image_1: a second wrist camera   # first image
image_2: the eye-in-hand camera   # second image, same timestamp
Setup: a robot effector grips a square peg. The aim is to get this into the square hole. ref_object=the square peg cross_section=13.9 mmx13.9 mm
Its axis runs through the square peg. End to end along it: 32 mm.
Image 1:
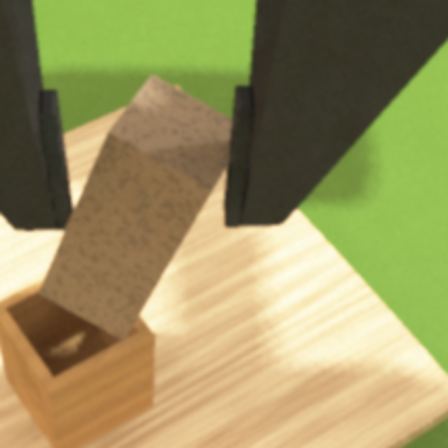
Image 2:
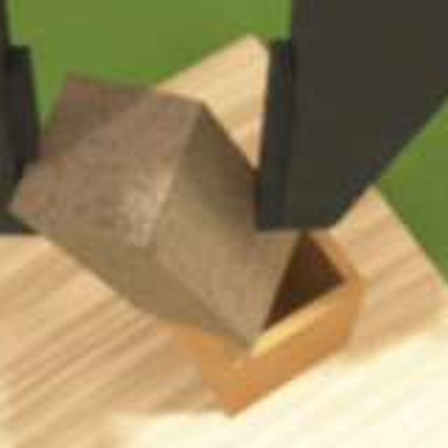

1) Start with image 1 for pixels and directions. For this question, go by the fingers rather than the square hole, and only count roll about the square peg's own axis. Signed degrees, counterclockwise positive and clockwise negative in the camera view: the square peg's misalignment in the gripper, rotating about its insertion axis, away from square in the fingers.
-24°
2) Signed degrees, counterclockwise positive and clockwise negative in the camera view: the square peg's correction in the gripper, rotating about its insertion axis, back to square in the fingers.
24°
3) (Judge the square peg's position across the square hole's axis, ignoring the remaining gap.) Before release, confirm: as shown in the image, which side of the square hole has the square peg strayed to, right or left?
Right
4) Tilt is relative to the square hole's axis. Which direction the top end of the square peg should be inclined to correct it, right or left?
It should be inclined to the left.
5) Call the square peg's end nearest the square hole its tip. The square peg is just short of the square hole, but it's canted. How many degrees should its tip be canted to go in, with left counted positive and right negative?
-19°
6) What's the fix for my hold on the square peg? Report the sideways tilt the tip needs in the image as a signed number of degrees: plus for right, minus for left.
19°
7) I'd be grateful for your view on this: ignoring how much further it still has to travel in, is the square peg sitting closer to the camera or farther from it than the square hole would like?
farther
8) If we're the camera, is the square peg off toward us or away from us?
away from us
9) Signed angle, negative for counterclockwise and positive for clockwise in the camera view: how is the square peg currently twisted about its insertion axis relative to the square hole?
-34°
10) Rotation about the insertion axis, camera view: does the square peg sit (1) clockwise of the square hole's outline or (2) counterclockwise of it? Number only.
2
